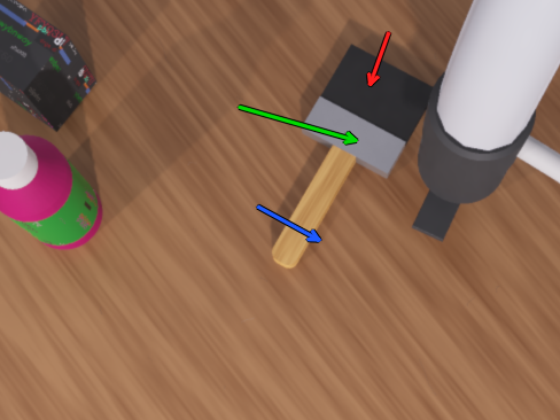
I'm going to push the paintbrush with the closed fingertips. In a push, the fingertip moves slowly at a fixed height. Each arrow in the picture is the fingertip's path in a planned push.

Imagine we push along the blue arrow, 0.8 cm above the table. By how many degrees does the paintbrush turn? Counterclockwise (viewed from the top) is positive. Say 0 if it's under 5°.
17
